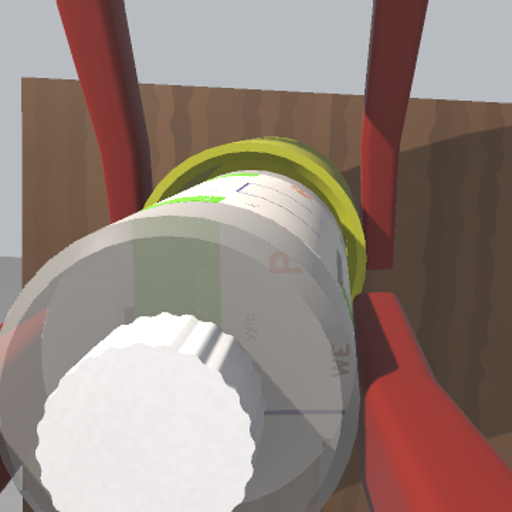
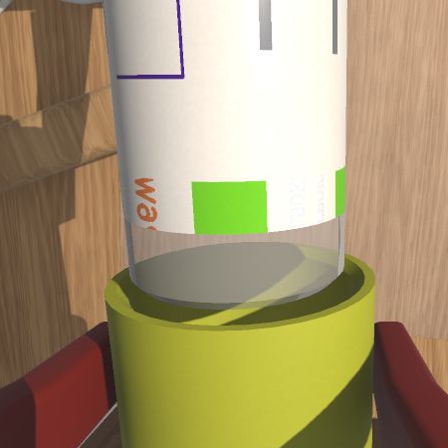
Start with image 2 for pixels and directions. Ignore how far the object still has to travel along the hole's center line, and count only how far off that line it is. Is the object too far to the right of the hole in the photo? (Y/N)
N

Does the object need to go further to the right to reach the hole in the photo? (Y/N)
Y

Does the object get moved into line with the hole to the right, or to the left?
right

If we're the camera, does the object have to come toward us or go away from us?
toward us

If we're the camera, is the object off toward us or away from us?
away from us
